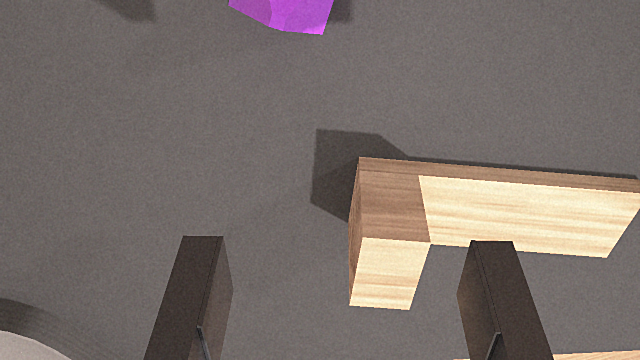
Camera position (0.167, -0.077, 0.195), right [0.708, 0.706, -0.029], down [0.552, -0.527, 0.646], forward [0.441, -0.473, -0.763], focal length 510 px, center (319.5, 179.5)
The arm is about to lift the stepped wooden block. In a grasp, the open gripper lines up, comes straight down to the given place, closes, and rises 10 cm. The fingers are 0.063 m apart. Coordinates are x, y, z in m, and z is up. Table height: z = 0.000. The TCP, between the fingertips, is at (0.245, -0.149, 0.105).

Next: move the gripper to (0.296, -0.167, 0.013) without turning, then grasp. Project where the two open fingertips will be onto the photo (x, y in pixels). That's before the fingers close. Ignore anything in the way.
(322, 182) and (457, 184)

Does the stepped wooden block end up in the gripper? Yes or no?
Yes

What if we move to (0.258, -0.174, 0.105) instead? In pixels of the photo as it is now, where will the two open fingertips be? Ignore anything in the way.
(210, 321) and (417, 325)

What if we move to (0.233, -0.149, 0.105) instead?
(192, 240) and (436, 244)

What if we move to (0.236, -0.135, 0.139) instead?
(210, 344) and (531, 351)

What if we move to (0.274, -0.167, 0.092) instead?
(271, 299) and (461, 303)

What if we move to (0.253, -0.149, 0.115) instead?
(245, 307) and (487, 312)

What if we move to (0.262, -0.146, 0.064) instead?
(291, 192) and (476, 195)

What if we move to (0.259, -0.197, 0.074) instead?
(191, 275) and (360, 279)

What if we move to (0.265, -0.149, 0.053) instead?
(295, 180) and (468, 182)
